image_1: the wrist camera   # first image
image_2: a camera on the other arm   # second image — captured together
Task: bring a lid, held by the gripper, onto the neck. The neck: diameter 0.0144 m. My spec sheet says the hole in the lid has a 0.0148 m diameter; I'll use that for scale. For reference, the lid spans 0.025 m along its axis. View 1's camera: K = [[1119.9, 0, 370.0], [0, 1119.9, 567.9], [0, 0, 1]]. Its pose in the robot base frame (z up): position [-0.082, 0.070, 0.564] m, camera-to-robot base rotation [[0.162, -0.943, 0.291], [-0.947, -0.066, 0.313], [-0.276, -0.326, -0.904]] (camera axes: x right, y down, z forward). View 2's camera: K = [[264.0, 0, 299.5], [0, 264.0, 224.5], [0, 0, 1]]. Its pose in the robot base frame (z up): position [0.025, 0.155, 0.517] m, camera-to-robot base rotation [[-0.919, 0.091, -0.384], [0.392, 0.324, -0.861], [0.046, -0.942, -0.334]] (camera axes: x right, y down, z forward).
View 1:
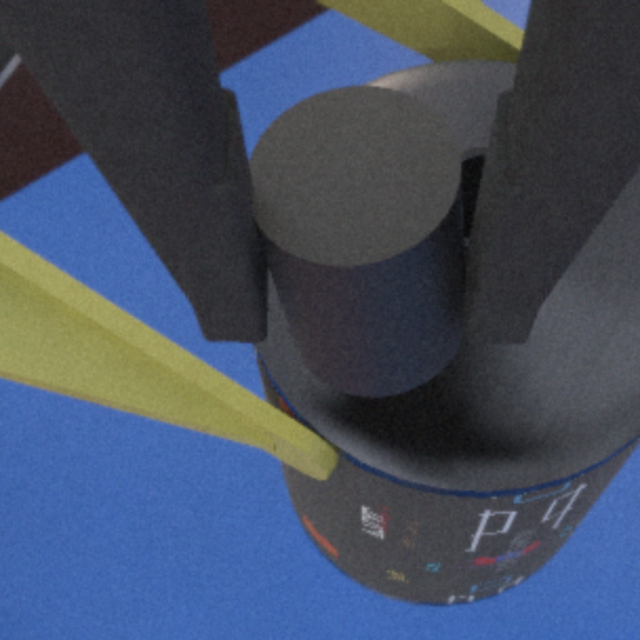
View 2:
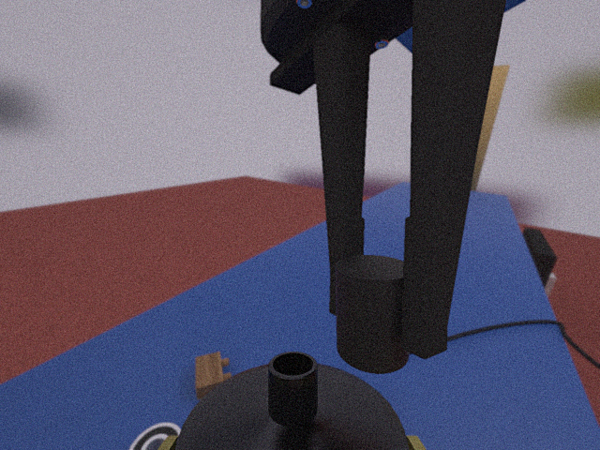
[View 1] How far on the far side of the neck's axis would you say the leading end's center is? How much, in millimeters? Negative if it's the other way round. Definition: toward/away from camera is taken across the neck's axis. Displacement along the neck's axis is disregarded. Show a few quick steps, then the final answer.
View 1: leading end at (378, 319), neck at (490, 198)
View 2: leading end at (371, 349), neck at (292, 363)
Let g be the gap along the axis, d the offset away from view 1's camera, and s the offset to the right in view 1
s ≈ -11.0 mm
In view 1 it looks -14.7 mm out along the axis: 0.52 g + 0.85 d + 0.06 s = -14.7
In view 2 it looks 3.3 mm out along the axis: 0.87 g - 0.19 d + 0.45 s = 3.3
Solving: g = 5.2 mm, d = -19.7 mm
Answer: -19.7
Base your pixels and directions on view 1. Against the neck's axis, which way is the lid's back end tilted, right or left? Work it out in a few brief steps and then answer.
Leading end at (378, 319)
20 mm back along its center line: (357, 205)
If it were straight, that would be at (381, 227)
The difference has a component of 26.1 px left
At about 10.63 px/mm, that's 26.1 / 10.63 = 2.5 mm
Its back end leans asin(2.5 / 20) = 7° that way, so its leading end points right
Answer: Left
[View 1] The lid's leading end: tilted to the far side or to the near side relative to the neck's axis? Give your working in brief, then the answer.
Leading end at (378, 319)
20 mm back along its center line: (357, 205)
If it were straight, that would be at (381, 227)
The difference has a component of 19.9 px to the far side
At about 9.7 px/mm, that's 19.9 / 9.7 = 2.1 mm
Its back end leans asin(2.1 / 20) = 6° that way, so its leading end points to the near side
Answer: Near side
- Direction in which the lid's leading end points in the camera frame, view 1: [0.10, 0.33, 0.94]
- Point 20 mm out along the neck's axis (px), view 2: (293, 295)
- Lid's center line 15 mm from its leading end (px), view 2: (372, 299)
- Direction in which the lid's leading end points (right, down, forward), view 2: [0.04, 0.98, 0.18]
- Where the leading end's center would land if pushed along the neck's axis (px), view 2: (371, 367)
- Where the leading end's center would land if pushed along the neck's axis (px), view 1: (377, 338)
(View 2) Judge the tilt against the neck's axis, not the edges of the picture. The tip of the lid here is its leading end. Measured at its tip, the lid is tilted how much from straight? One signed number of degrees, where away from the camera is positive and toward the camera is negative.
+9°
